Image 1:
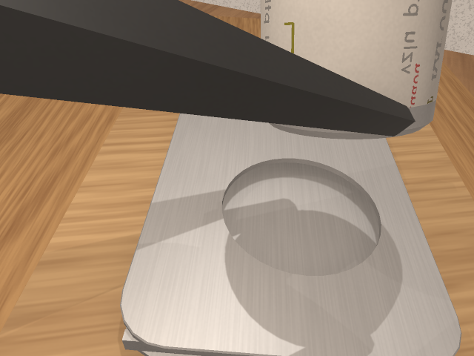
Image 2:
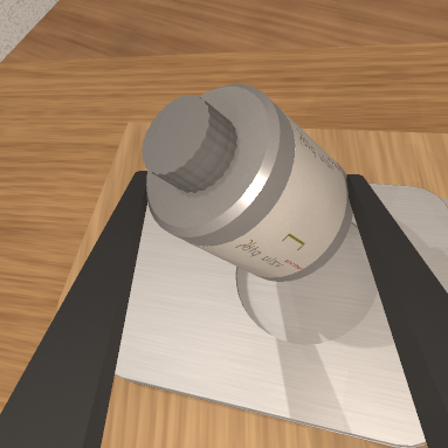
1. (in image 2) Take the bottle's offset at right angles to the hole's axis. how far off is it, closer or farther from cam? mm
farther, 6 mm
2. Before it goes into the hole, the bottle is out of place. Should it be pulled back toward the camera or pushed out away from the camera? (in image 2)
Pulled back
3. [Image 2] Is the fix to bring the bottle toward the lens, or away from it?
Toward the lens, 6 mm.
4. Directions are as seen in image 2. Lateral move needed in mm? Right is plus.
-2 mm
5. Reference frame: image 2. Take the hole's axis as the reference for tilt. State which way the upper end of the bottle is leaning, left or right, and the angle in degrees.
Left, 21 degrees
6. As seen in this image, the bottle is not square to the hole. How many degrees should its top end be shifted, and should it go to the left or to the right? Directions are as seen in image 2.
21 degrees, to the right
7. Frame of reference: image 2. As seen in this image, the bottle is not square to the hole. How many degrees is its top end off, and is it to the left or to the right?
21 degrees, to the left
